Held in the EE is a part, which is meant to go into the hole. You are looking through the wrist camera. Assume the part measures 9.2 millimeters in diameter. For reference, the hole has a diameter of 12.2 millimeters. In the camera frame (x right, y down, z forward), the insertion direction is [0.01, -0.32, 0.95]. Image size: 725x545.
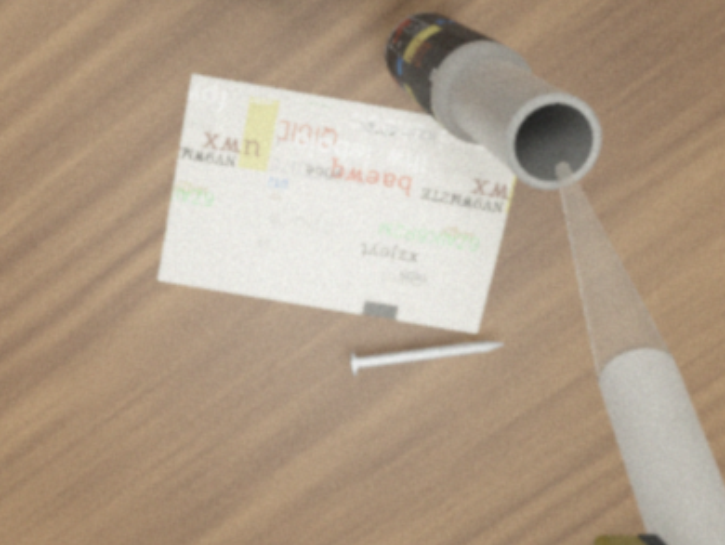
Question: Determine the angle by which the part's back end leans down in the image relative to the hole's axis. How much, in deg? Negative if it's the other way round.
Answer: 21
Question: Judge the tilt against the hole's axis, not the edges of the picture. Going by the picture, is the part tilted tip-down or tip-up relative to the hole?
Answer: tip-up
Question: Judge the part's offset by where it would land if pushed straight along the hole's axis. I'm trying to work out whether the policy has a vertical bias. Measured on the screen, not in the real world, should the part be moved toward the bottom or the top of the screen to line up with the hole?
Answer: Top
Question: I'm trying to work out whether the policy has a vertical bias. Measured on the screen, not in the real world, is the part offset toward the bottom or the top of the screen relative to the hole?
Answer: Bottom
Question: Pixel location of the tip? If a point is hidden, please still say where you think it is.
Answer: (562, 167)
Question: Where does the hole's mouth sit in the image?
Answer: (553, 142)
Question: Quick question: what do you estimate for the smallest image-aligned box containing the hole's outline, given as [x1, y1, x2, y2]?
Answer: [514, 102, 593, 181]
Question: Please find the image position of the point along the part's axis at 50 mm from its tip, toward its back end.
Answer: (640, 385)
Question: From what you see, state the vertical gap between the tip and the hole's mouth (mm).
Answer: 7 mm
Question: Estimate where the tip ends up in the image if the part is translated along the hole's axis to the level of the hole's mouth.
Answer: (551, 158)
